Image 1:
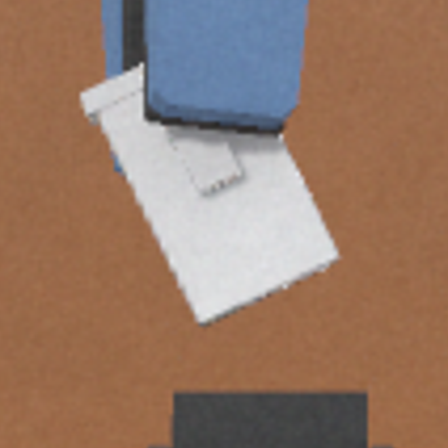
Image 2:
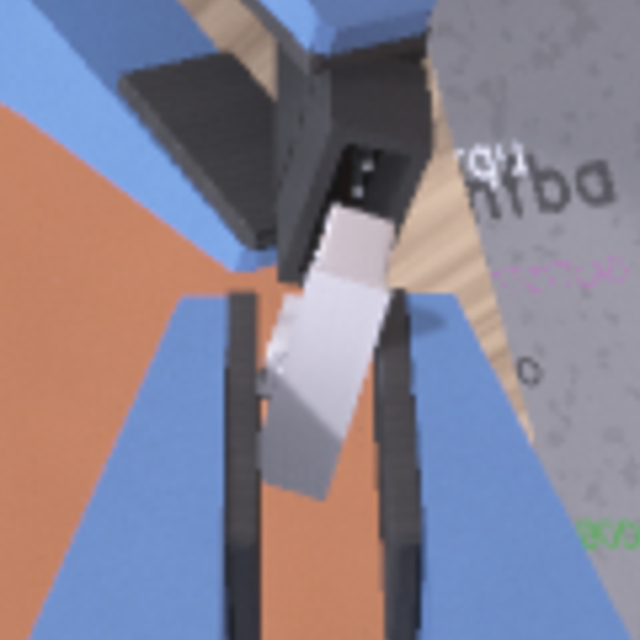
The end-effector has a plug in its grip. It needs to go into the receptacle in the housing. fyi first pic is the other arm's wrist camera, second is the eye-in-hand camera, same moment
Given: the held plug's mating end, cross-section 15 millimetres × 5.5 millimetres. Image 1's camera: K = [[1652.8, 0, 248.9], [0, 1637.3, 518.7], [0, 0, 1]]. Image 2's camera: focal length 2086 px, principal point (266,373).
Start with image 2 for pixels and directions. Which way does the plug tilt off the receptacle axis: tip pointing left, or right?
Right
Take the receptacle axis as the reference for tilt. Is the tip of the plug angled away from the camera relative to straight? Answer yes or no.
yes
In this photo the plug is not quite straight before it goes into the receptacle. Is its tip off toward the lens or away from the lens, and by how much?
Away from the lens, 28.9°
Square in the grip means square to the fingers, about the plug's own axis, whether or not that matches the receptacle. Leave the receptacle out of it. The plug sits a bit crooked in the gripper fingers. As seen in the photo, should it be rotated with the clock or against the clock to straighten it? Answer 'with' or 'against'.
against
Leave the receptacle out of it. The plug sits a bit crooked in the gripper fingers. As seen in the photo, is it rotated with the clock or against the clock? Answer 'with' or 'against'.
with
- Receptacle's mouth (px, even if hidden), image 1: (269,401)
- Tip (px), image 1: (269,294)
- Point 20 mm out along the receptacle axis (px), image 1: (269,208)
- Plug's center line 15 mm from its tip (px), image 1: (202,155)
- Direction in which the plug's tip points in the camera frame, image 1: [0.44, 0.90, 0.06]
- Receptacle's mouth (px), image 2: (353,216)
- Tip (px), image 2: (339,297)
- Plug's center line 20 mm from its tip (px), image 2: (322,367)
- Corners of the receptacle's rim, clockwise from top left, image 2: (344,142), (413,156), (362,285), (297,273)
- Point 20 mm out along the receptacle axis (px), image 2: (361,382)
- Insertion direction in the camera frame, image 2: [0.00, -0.72, 0.70]
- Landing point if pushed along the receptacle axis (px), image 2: (335,213)
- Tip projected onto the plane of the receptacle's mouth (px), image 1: (270,398)
